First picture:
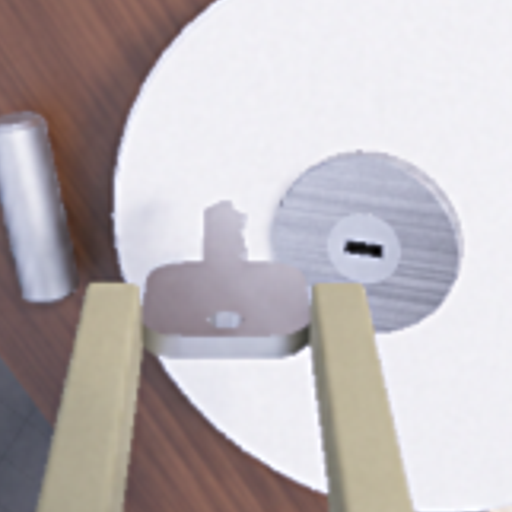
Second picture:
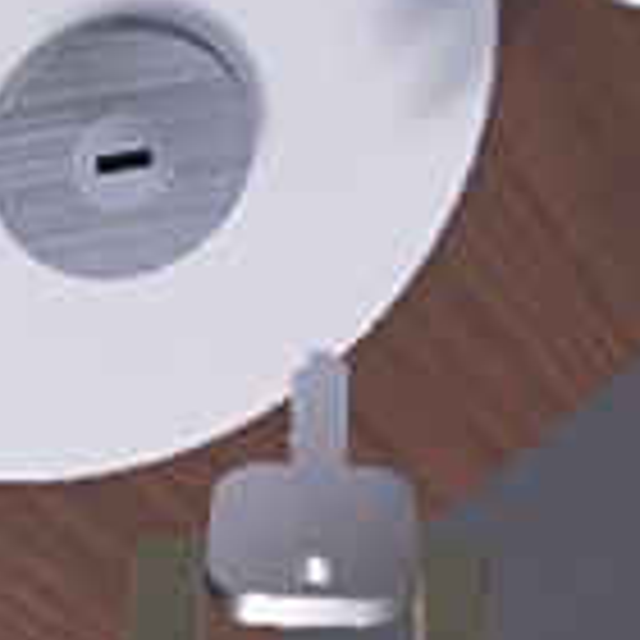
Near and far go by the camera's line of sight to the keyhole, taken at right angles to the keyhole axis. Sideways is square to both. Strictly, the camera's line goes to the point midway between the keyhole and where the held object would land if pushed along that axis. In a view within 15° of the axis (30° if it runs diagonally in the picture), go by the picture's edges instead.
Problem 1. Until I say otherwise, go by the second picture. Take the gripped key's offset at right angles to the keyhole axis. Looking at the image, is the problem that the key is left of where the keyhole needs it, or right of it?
It's right of it.

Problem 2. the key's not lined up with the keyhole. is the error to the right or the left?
to the right

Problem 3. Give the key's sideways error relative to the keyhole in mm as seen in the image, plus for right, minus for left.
+7.7 mm

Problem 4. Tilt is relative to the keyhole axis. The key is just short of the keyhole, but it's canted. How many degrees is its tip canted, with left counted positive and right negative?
-18°

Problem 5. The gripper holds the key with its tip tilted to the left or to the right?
The tip is tilted to the right.

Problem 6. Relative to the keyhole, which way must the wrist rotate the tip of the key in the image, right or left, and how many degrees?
Left, 18 degrees

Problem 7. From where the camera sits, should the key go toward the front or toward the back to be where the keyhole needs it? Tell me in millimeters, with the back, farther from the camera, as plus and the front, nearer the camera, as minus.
-19.2 mm

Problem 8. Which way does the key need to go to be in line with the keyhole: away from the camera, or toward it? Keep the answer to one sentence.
It needs to go toward the camera.

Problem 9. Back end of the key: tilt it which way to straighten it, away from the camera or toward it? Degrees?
Away from the camera, 10°

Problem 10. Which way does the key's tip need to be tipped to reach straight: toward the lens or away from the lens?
Toward the lens, by 10°.

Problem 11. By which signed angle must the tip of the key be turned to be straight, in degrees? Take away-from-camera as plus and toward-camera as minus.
-10°
